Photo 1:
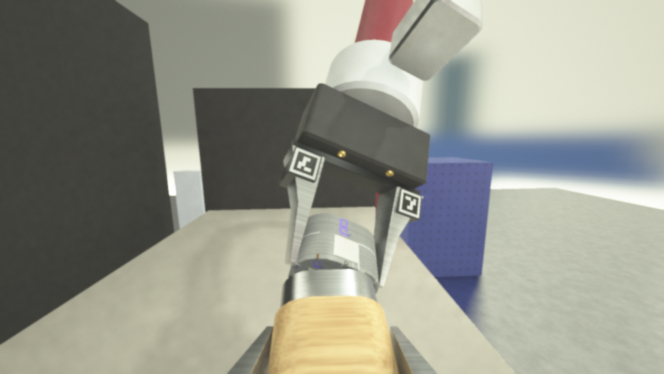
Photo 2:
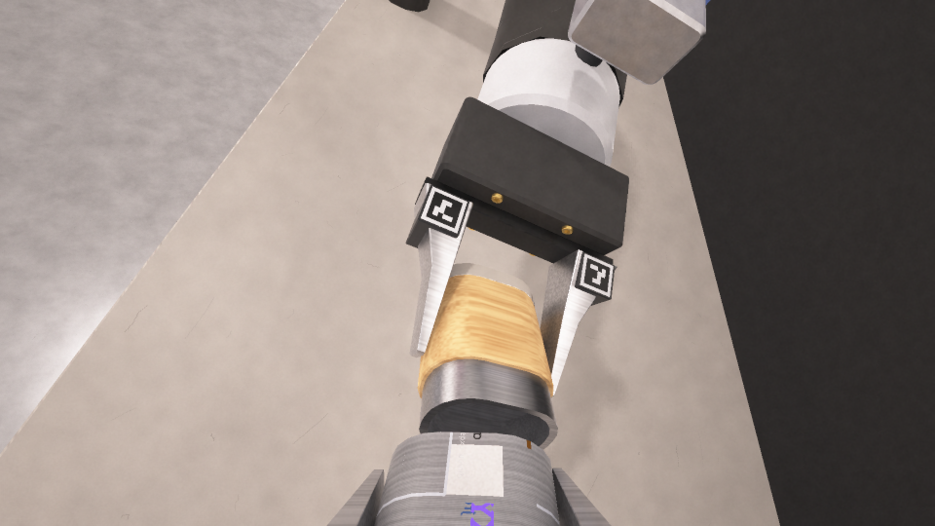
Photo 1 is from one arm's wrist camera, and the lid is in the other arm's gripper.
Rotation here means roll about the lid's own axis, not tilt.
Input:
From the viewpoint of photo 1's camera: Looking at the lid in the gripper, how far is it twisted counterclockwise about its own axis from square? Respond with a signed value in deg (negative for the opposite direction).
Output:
-3
